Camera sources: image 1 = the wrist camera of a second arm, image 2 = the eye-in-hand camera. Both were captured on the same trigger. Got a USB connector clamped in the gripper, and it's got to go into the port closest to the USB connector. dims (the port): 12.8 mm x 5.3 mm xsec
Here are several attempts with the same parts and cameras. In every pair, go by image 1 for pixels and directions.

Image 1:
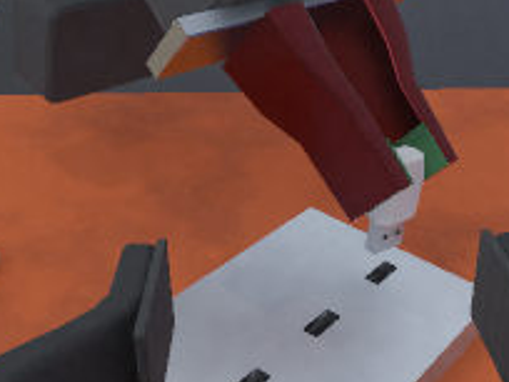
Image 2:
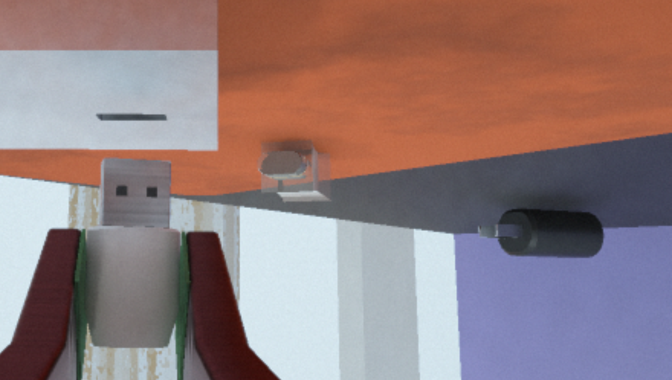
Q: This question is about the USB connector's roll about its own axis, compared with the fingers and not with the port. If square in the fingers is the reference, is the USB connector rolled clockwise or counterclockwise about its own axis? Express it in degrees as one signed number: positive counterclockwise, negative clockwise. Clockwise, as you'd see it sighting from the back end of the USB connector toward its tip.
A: -8
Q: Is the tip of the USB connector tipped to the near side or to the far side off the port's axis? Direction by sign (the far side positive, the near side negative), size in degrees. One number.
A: 0
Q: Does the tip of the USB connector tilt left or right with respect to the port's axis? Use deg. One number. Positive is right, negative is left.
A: 0
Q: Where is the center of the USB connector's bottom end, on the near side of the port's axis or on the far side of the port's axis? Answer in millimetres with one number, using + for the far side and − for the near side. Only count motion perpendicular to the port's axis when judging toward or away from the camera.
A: 2
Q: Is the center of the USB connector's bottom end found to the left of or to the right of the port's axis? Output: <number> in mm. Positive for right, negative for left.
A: -1
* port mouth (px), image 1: (381, 272)

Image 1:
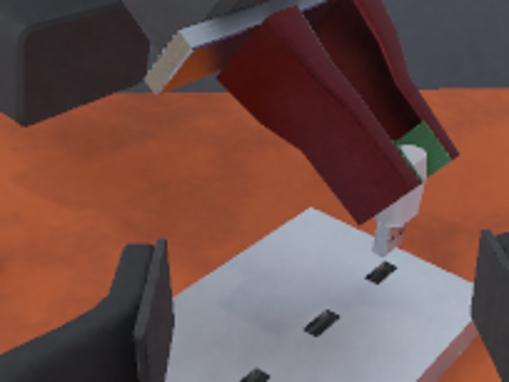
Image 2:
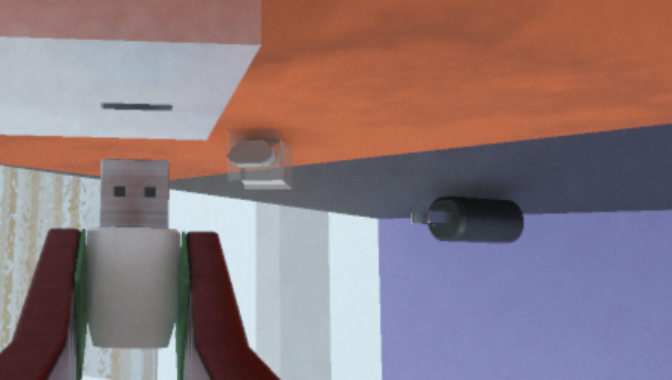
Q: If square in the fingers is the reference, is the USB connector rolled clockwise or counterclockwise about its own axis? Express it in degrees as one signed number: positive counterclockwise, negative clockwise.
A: 0
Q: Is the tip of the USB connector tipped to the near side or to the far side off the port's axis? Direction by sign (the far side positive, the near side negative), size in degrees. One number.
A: 0
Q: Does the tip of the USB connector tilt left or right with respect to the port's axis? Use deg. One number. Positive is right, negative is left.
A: 0
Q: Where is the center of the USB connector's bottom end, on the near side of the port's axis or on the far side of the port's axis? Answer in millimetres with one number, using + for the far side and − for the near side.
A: 0
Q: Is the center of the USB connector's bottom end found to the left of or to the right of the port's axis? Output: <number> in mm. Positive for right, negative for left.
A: 0
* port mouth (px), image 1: (381, 272)

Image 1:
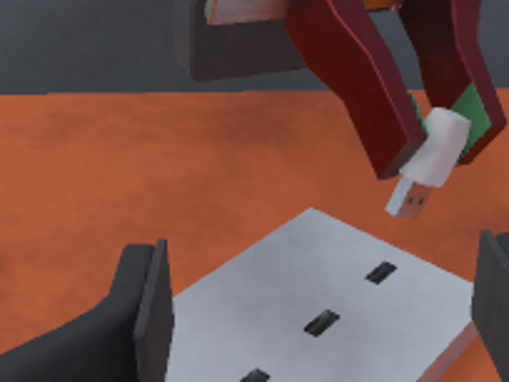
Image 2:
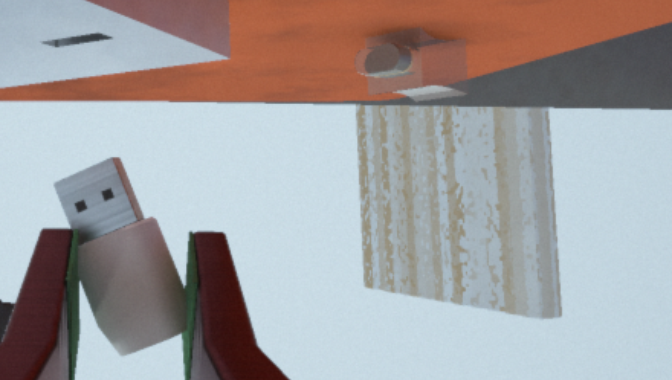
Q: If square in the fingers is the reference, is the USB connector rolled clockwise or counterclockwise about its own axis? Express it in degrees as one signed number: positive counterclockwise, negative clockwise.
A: 17
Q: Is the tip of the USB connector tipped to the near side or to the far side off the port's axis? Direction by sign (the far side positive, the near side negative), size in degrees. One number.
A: -15
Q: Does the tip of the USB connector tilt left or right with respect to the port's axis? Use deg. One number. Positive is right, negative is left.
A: -14
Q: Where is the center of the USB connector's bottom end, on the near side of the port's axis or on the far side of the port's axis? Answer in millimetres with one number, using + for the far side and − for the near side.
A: -1
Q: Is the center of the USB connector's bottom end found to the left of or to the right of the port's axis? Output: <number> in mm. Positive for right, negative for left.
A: 2
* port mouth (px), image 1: (381, 272)

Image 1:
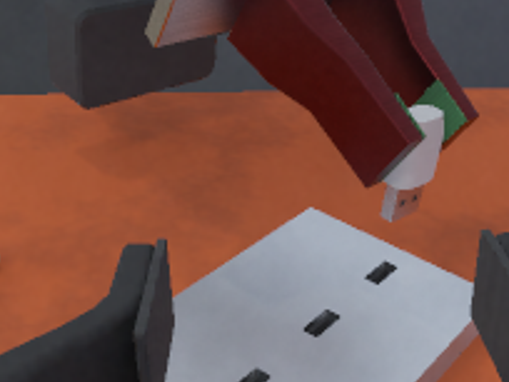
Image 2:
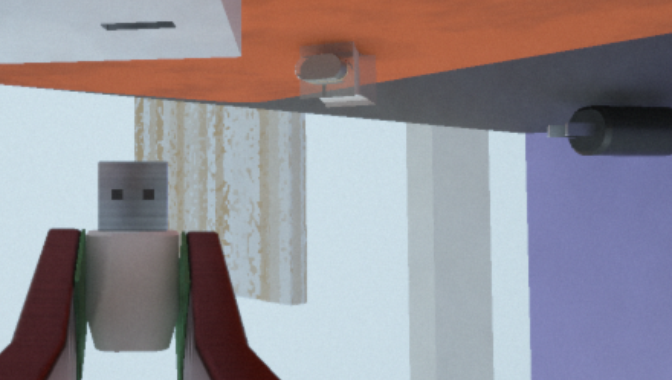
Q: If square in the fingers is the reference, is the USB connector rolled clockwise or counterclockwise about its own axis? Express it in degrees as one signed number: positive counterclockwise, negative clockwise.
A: 0
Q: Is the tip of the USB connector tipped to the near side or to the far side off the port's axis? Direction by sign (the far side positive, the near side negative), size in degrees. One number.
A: 0
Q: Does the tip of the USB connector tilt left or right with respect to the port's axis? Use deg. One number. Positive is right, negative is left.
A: 0
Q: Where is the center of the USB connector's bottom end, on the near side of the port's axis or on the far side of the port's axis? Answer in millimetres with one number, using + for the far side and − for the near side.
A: -2
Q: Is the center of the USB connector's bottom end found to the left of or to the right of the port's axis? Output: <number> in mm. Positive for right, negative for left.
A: 1
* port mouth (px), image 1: (381, 272)

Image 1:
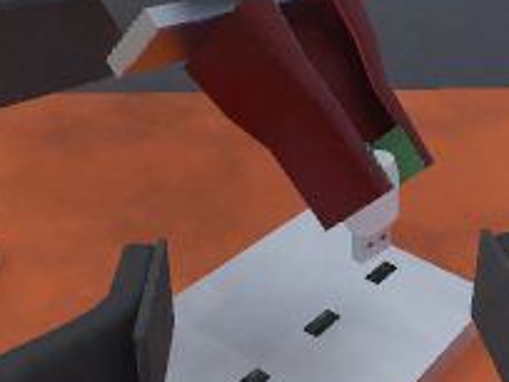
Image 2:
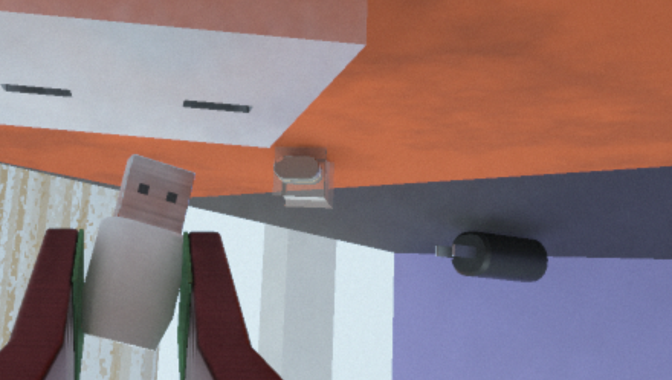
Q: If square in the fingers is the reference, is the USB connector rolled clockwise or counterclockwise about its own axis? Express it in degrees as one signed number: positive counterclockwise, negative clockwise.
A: -14
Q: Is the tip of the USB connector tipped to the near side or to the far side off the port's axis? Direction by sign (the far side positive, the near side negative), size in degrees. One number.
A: 6
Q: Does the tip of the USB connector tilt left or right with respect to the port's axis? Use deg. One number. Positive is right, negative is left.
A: 8
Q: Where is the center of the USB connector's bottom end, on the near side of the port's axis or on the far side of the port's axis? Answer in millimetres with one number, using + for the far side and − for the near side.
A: -8
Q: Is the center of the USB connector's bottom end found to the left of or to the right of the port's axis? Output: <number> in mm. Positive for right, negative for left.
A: -4
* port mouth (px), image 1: (381, 272)

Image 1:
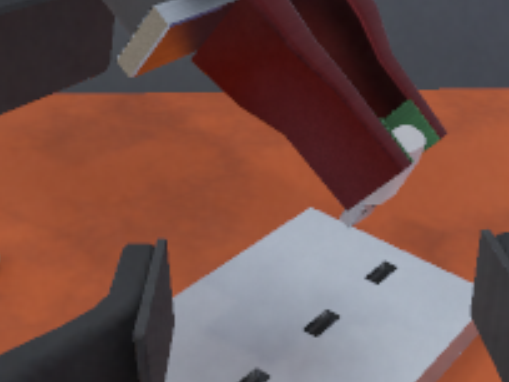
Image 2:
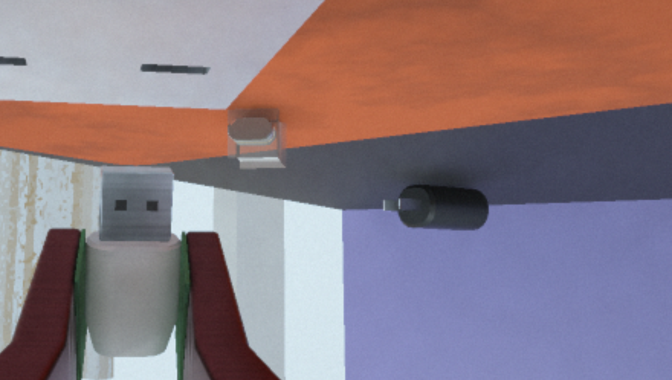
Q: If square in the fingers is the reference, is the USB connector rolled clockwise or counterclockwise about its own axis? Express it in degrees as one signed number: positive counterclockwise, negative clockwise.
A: -5
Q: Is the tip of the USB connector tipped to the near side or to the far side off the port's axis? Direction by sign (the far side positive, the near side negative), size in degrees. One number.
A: 8
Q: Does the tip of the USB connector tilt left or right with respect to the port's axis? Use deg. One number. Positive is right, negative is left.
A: -19
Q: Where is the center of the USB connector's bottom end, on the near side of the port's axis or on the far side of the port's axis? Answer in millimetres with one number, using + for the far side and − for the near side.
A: -3
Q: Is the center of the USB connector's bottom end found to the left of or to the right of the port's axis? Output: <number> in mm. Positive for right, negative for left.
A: -11
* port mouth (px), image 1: (381, 272)
